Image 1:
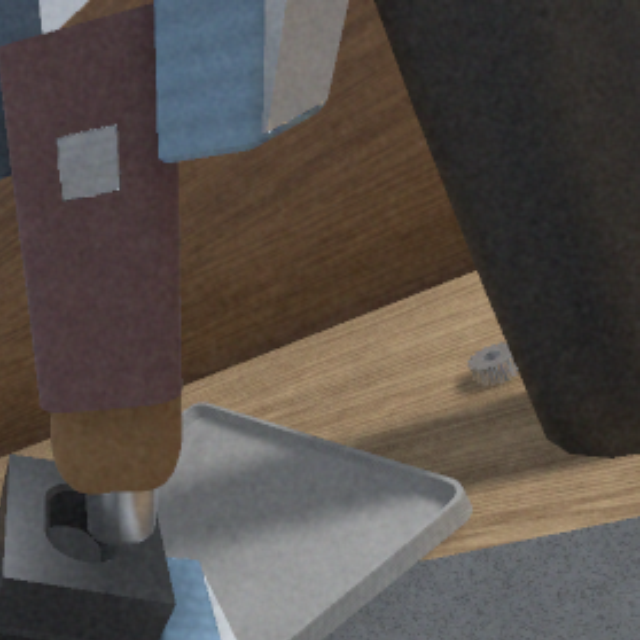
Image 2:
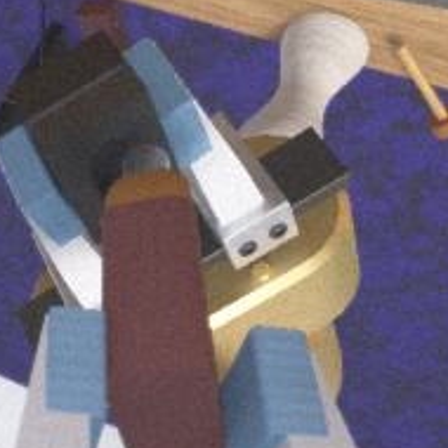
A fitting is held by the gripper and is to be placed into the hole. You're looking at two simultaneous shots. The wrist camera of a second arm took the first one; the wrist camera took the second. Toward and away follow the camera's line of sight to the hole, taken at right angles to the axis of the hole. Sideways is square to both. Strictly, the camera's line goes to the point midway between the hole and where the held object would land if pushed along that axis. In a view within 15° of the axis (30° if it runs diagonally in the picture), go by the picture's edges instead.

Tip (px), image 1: (123, 515)
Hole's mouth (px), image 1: (83, 520)
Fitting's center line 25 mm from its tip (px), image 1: (111, 329)
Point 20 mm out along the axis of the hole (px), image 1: (124, 390)
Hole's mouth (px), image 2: (119, 174)
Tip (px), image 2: (149, 176)
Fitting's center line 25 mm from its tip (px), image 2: (156, 272)
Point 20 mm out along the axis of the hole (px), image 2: (161, 243)
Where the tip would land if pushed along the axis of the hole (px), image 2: (143, 167)
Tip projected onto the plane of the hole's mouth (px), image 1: (117, 531)
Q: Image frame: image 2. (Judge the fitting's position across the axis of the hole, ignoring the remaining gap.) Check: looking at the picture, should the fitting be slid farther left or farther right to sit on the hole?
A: Farther left
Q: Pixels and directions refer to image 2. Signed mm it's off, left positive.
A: -4 mm
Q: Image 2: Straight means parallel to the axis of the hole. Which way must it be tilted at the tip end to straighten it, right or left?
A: left
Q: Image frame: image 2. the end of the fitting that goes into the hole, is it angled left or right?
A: right
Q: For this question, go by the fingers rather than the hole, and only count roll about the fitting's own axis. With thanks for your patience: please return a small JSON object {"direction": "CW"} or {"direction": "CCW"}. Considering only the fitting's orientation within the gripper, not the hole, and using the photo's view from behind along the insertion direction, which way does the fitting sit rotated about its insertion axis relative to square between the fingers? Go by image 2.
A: {"direction": "CCW"}
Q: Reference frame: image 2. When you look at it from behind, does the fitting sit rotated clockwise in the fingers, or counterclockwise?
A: counterclockwise
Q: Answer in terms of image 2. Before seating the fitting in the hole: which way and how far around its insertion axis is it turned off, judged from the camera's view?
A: clockwise 9°
